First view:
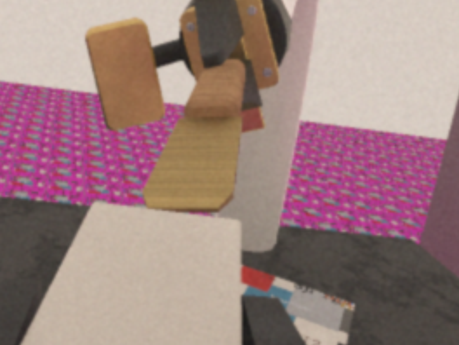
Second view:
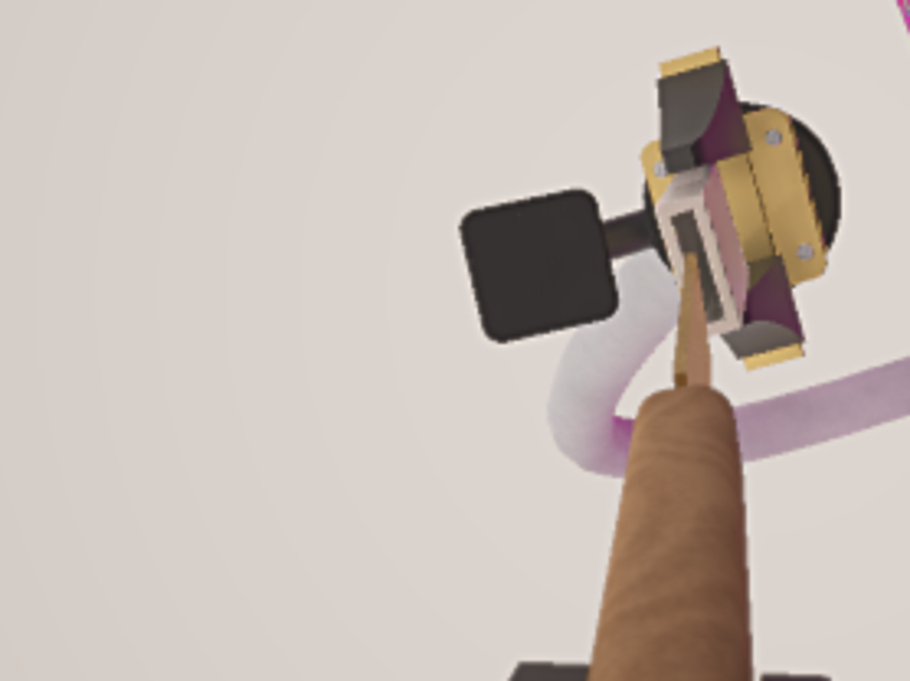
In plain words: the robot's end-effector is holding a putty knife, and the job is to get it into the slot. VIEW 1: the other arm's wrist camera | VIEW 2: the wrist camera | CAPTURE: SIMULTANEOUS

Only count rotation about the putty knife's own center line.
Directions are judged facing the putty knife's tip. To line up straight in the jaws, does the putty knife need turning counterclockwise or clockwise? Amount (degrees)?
counterclockwise, 12 deg

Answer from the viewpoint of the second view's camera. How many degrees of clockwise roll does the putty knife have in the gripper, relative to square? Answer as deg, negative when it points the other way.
-12

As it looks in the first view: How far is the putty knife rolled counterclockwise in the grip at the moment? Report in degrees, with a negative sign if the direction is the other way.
-12

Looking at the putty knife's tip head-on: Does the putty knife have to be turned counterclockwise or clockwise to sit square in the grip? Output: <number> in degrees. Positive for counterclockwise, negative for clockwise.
12
